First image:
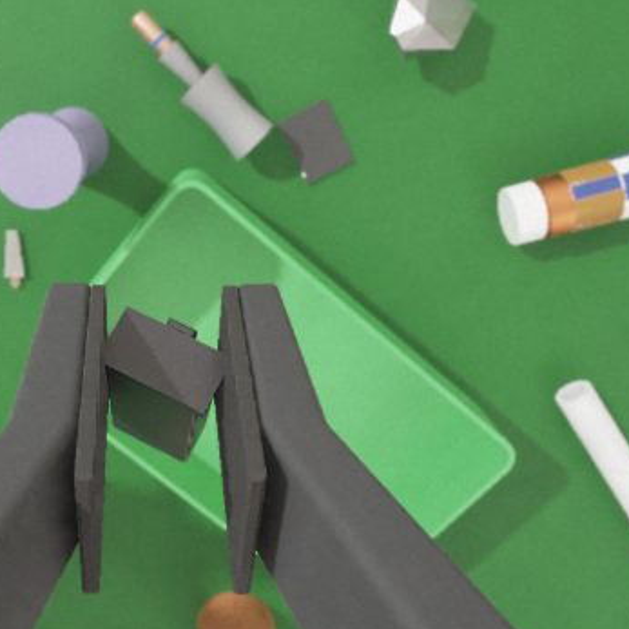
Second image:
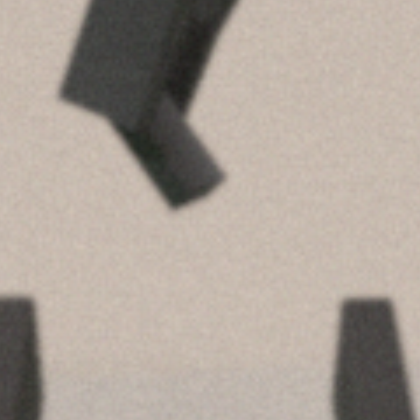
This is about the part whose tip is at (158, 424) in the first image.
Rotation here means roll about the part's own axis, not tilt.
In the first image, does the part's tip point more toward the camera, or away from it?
away

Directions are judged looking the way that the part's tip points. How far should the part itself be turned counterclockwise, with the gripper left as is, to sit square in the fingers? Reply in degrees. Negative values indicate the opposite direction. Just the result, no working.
27.5

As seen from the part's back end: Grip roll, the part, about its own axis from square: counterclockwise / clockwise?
clockwise

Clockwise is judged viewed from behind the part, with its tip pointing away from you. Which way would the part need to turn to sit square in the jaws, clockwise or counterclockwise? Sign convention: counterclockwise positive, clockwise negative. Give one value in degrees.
27.5
